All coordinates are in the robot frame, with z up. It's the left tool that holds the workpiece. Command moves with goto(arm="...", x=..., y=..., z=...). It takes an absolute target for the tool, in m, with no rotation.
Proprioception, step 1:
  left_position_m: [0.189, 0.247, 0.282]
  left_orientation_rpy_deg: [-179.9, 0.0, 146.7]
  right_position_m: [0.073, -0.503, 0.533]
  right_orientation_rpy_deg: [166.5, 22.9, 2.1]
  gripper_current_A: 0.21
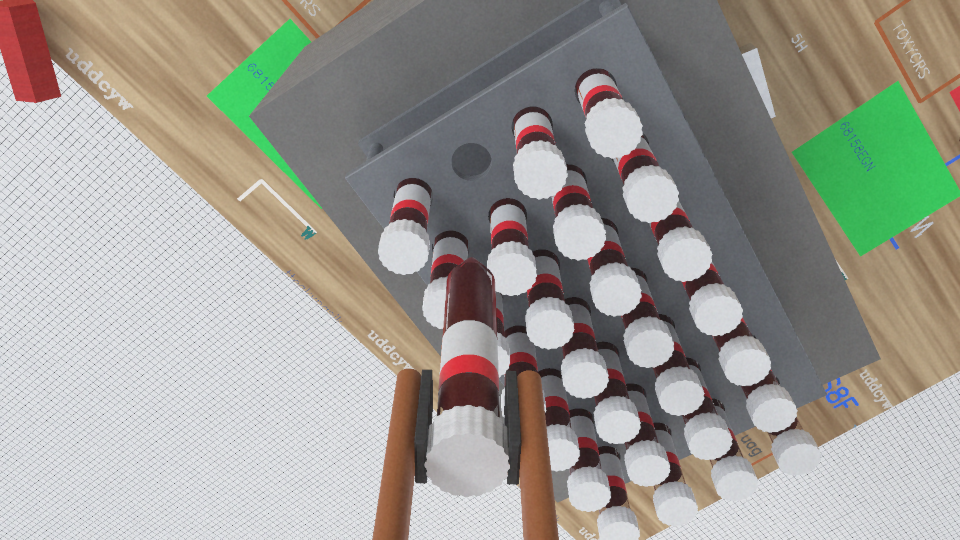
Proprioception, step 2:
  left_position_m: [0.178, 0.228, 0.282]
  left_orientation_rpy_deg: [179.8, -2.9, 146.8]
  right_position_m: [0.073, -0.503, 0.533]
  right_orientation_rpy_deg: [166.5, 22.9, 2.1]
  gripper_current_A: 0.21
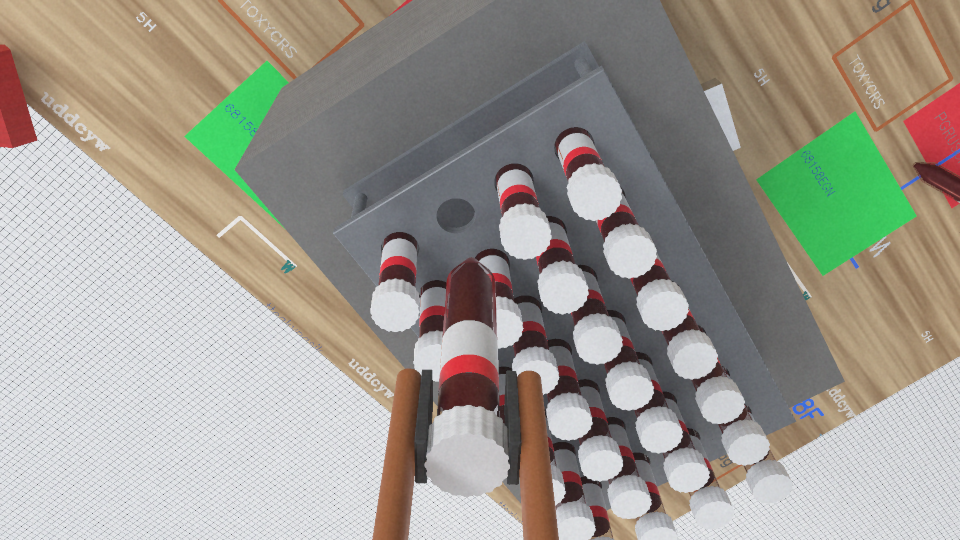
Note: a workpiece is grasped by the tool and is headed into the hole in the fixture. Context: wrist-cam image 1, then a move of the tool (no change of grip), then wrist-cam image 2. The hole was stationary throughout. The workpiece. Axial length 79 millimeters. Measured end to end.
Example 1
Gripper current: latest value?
0.21 A
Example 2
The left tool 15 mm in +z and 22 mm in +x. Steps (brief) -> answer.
Now at [0.178, 0.228, 0.282]
Move by [0.022, 0.000, 0.015]
x: 0.178 + 0.022 = 0.200
y: 0.228 + 0.000 = 0.228
z: 0.282 + 0.015 = 0.297
Answer: goto(arm="left", x=0.200, y=0.228, z=0.297)
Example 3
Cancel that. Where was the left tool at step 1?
[0.189, 0.247, 0.282]
